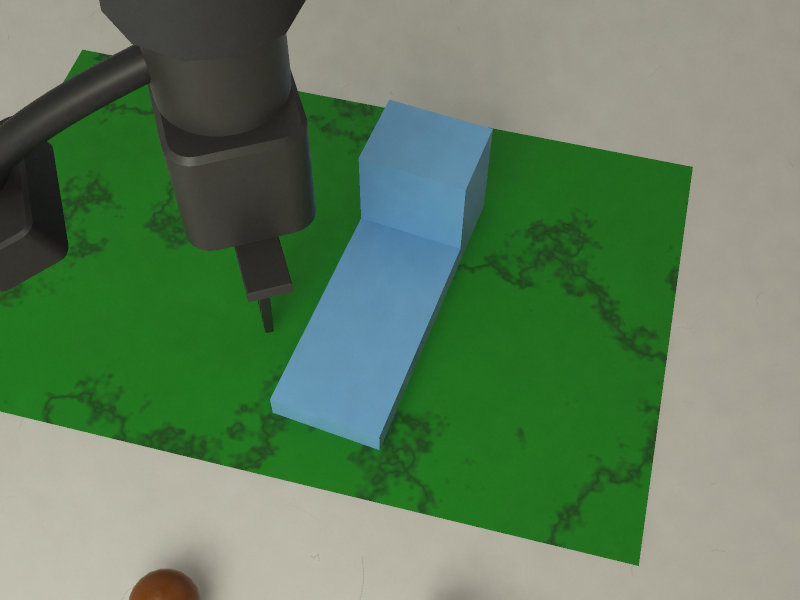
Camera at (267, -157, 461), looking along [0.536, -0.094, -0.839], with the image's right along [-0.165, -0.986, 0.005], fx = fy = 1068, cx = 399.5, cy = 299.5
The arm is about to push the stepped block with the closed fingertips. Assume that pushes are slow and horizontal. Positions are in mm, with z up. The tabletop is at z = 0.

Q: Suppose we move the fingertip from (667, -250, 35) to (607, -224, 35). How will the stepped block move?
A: It slides along with almost no turn.
